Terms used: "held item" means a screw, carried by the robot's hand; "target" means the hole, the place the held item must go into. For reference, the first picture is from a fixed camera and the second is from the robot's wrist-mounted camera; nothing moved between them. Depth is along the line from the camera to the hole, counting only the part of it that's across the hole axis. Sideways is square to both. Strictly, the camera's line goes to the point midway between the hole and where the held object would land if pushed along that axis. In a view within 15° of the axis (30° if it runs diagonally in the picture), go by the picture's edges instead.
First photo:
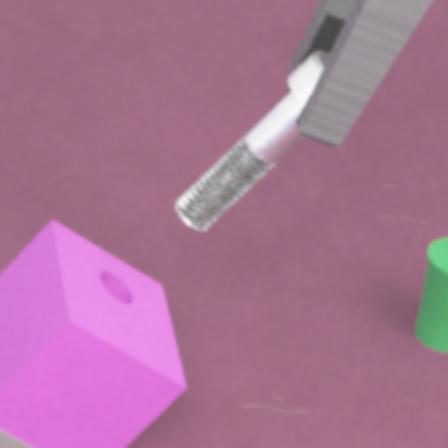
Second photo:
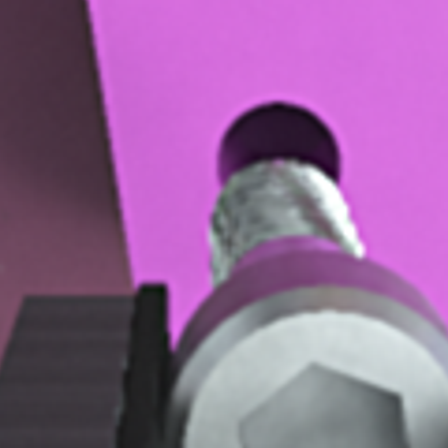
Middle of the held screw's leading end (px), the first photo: [190, 216]
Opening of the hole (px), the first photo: [116, 287]
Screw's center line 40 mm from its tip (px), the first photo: [285, 126]
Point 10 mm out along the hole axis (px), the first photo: [138, 265]
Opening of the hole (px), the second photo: [278, 164]
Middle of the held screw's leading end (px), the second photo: [277, 228]
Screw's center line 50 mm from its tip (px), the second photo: [314, 393]
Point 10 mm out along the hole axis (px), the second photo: [277, 184]
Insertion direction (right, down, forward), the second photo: [0.04, -0.01, 1.00]
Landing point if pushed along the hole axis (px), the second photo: [282, 156]
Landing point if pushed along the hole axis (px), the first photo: [118, 289]
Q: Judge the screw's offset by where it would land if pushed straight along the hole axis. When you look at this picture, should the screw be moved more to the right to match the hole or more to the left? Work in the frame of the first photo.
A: left
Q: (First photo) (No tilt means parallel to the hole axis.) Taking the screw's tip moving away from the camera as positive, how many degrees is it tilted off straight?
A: 3°
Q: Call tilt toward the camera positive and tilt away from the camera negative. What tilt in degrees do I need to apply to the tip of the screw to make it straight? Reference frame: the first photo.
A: +3°
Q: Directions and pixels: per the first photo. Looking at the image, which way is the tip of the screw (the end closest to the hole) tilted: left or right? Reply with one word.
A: left
